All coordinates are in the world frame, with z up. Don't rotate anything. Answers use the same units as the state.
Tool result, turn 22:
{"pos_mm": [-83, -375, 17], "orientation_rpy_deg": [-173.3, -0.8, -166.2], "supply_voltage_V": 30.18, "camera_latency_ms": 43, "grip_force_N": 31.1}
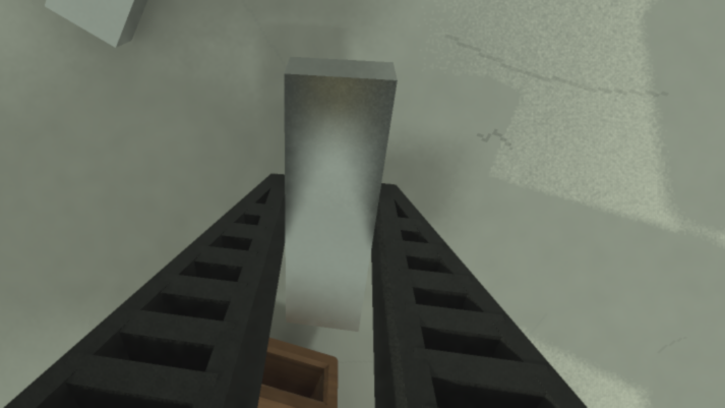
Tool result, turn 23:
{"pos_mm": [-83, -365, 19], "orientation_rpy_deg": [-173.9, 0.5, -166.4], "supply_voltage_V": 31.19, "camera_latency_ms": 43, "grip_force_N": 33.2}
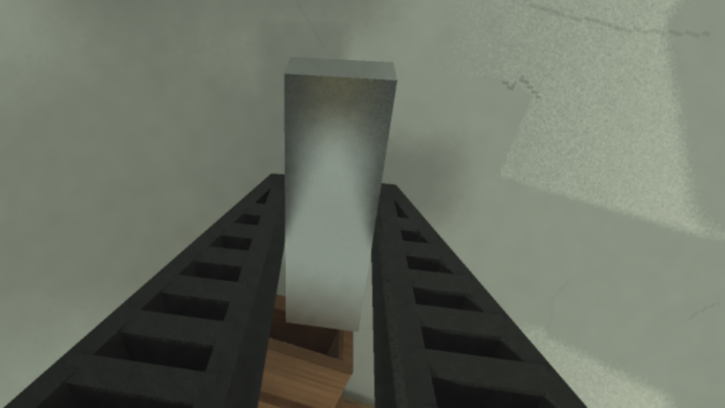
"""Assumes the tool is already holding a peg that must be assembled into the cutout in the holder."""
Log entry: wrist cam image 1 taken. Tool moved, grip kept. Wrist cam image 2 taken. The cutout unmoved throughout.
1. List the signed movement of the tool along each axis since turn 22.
[0, 10, 2]
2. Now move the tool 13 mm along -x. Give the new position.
[-96, -365, 19]
